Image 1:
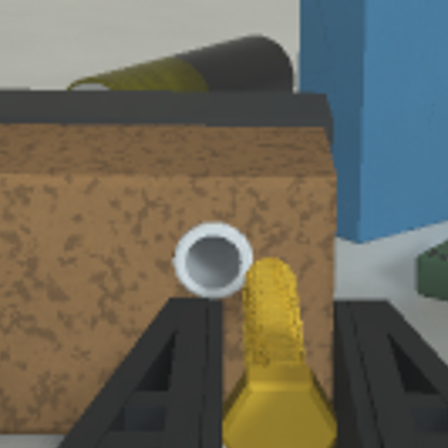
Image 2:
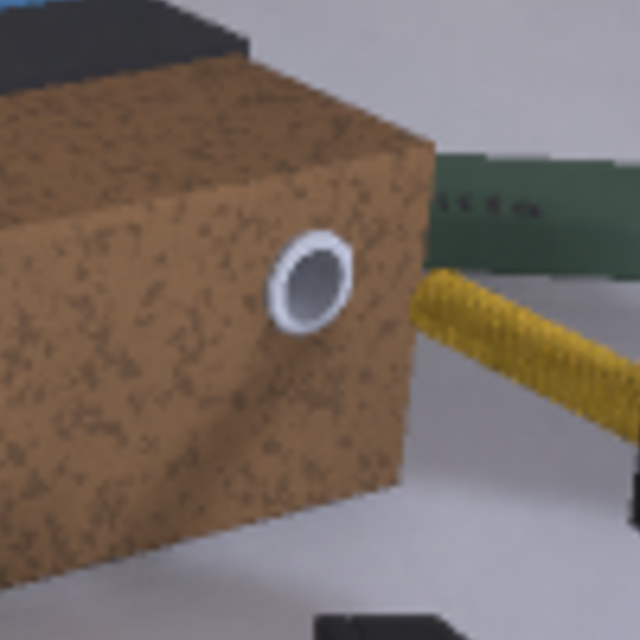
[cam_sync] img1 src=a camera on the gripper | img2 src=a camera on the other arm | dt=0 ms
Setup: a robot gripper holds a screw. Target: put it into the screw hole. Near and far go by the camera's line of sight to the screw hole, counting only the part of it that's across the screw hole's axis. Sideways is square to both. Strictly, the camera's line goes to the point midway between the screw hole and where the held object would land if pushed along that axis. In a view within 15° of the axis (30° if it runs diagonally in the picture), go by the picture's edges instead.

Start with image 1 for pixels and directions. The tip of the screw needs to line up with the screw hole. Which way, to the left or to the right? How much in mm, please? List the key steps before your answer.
Leading end at x=269, y=281, screw hole at x=213, y=262
Gap along the axis ≈ 7.8 mm
Pushed straight in, it lands at x=267, y=260
Its miss has a component of 54.5 px to the right
Scale that way ≈ 8.48 px/mm
Offset = 54.5 / 8.48 = 6.4 mm
=> left, 6.4 mm
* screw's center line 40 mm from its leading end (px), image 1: x=279, y=433
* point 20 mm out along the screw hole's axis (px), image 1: x=210, y=322
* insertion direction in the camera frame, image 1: [-0.01, -0.20, 0.98]
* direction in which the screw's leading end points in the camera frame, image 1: [-0.01, -0.20, 0.98]
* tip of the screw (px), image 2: x=433, y=300
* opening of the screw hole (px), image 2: x=313, y=285
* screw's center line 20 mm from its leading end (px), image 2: x=604, y=388
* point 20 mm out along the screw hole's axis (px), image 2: x=475, y=371
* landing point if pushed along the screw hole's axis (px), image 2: x=371, y=269

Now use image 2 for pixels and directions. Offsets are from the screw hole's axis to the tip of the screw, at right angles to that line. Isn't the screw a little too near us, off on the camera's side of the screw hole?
No

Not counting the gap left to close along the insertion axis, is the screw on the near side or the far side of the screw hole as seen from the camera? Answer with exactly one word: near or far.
far
